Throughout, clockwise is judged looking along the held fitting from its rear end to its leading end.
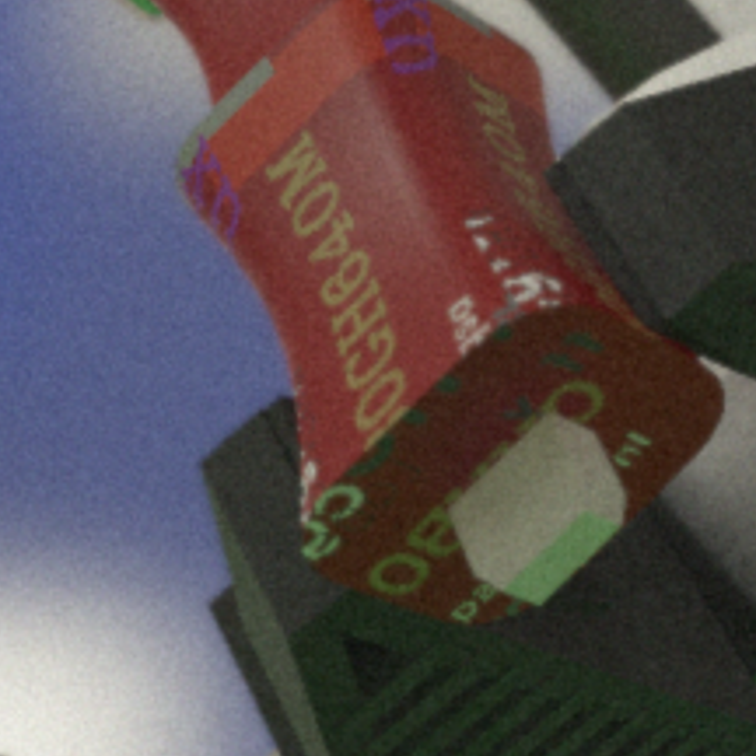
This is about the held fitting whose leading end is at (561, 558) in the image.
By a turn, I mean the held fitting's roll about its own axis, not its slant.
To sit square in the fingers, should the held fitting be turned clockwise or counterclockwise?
counterclockwise
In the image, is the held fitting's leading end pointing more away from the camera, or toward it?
toward
